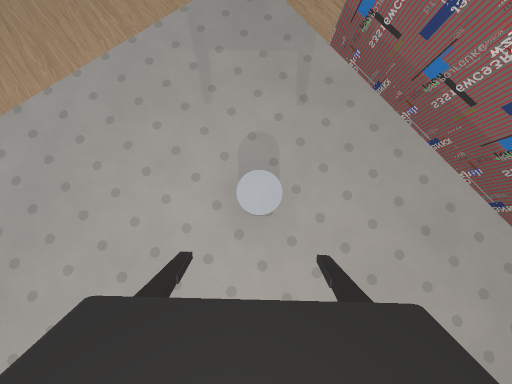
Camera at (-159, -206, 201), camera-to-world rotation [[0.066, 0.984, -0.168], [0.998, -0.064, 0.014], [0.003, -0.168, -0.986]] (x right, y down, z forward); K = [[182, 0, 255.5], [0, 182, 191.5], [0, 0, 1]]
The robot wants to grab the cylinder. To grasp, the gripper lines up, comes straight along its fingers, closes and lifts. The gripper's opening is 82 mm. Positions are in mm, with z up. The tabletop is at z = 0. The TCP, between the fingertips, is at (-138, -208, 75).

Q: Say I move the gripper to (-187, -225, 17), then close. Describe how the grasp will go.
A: A finger hits the cylinder on the way in.
